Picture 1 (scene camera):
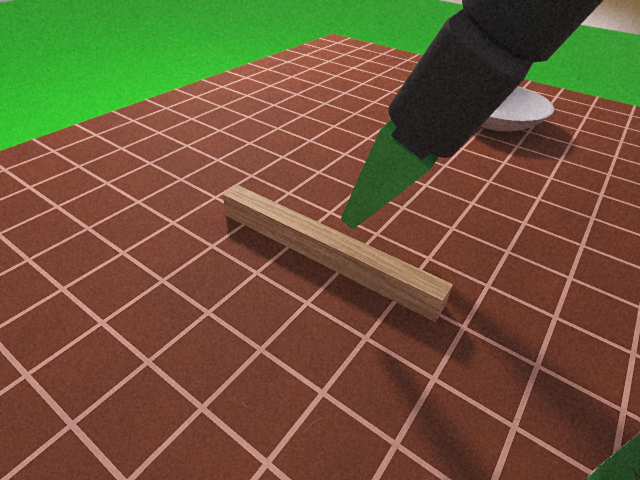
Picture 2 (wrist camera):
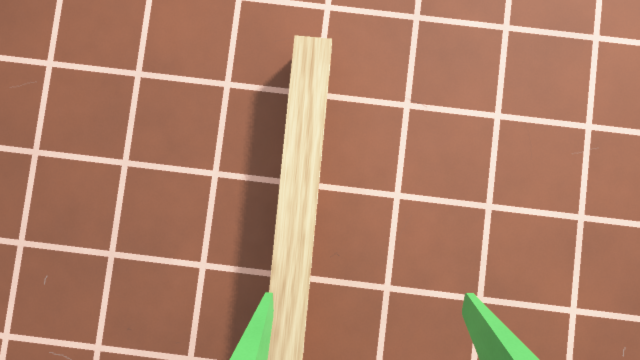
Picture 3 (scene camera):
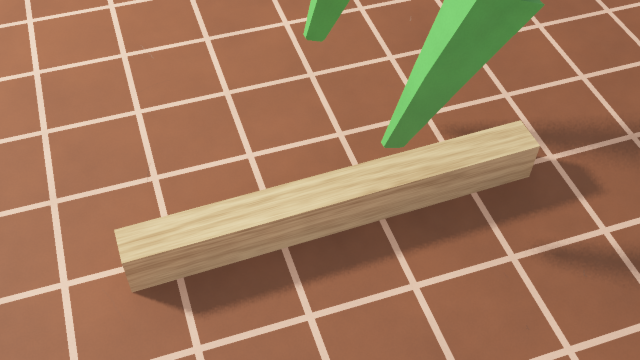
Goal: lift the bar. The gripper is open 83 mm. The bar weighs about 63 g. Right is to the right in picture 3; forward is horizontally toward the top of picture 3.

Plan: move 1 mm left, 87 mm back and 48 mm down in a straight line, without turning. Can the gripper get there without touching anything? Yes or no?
No
